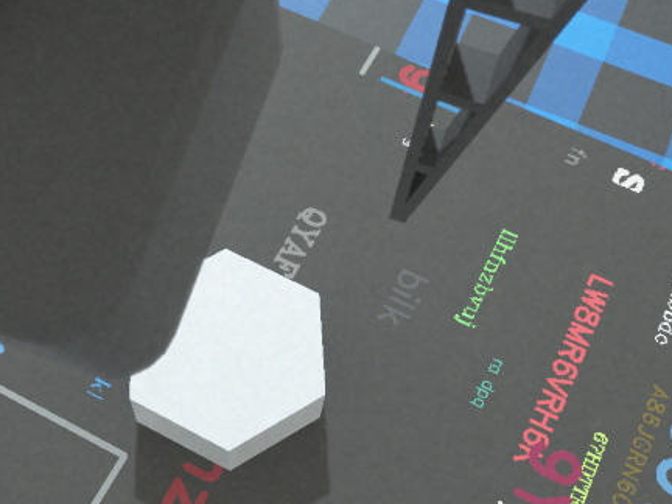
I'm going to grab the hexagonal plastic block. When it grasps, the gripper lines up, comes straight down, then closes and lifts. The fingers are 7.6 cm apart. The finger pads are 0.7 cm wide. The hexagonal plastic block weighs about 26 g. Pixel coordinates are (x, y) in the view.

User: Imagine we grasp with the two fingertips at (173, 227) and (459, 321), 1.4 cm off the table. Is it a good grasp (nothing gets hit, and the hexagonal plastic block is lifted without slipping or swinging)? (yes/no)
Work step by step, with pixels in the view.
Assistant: Way in: clear.
The fingers overlap it by 0.2 cm from their tips.
They only catch its edge, so the first finger pushes it aside.
Answer: no
